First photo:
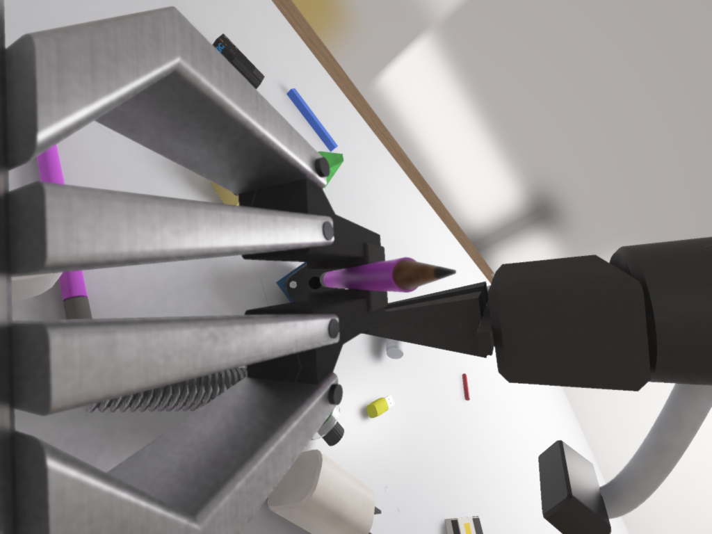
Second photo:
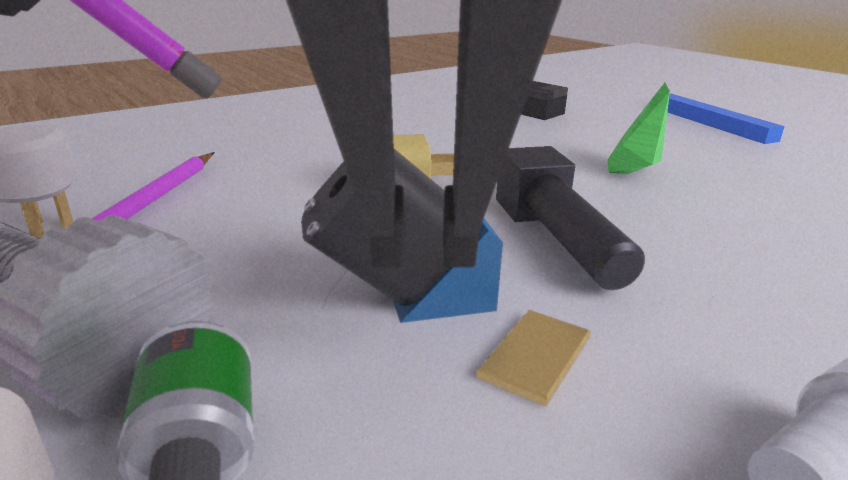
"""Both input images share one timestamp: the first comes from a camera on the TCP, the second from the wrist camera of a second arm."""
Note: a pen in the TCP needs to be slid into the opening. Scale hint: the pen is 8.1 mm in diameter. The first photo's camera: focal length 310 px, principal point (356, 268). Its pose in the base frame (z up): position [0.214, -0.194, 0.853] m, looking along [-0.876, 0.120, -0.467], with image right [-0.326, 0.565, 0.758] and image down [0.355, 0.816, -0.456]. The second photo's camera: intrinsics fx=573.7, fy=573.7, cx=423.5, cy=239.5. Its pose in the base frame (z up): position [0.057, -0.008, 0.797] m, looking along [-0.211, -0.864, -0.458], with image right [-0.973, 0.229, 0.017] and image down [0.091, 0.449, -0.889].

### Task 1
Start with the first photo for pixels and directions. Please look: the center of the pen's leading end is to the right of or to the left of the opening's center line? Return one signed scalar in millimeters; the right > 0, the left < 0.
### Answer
-0.1
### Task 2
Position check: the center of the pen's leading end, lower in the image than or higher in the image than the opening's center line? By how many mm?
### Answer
higher, 1.7 mm
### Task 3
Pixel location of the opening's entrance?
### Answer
(315, 282)
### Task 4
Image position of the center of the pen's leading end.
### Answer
(326, 279)
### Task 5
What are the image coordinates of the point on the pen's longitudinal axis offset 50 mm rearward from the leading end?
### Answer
(350, 278)
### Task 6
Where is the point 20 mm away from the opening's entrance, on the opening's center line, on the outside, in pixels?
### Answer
(319, 282)
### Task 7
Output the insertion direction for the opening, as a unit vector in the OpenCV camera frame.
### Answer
[-0.27, 0.05, 0.96]
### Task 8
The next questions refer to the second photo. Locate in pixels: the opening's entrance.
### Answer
(338, 186)
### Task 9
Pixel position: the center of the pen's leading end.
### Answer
(215, 89)
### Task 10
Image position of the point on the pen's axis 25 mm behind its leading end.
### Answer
(130, 25)
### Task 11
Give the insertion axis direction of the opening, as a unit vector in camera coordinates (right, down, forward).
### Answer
[0.71, 0.53, 0.47]
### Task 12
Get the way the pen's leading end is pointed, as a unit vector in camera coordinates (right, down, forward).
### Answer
[0.71, 0.53, 0.47]
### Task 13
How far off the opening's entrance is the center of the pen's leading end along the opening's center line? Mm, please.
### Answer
44.6 mm
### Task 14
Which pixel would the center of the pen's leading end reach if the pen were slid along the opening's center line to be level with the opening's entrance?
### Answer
(339, 182)
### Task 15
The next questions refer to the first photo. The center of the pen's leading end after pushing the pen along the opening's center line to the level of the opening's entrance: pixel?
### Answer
(315, 280)
